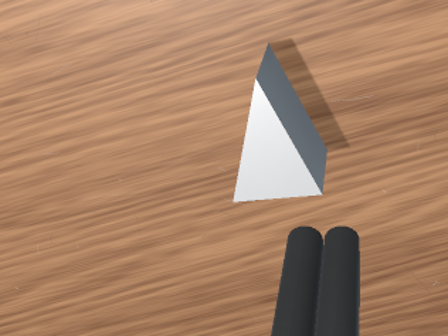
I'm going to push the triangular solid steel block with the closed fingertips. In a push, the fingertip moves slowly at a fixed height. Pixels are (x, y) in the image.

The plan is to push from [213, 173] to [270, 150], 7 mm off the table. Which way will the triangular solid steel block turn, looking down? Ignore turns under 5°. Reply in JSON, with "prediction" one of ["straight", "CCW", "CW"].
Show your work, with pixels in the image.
In the image, it goes mostly right.
The center of mass is at [276, 138]. Projected to the push's height, it's at [279, 125].
The push's line passes below the center of mass.
Pushing right, below the center of mass, turns it counterclockwise.
Answer: {"prediction": "CCW"}
